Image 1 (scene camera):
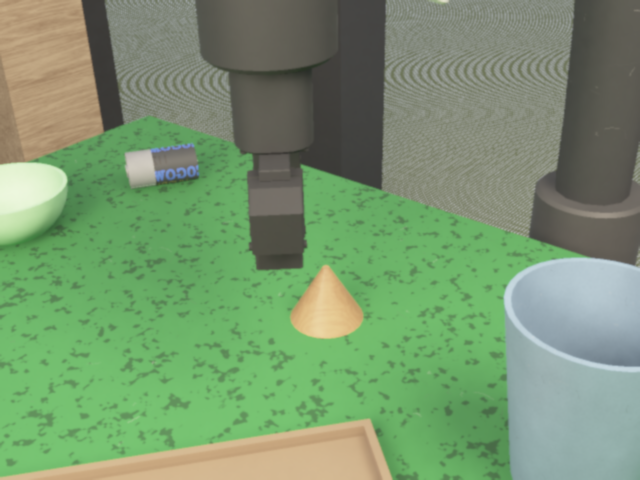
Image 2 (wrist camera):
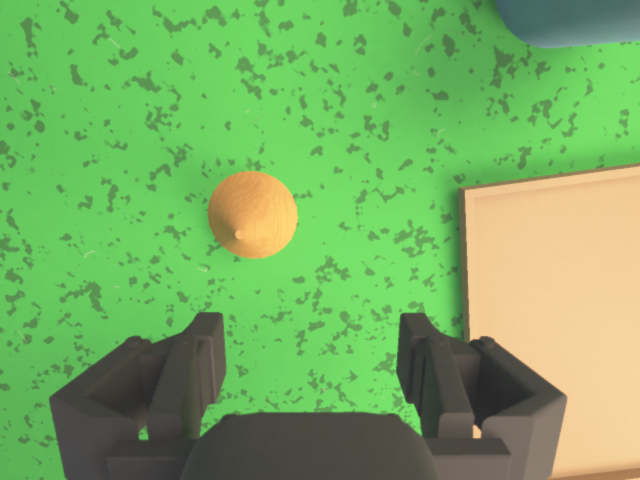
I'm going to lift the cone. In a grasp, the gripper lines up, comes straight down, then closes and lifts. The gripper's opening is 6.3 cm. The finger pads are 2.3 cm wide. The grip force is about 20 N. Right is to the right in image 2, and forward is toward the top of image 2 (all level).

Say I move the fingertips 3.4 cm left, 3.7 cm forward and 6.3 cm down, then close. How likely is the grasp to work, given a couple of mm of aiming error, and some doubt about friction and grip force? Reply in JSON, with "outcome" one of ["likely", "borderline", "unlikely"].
{"outcome": "borderline"}
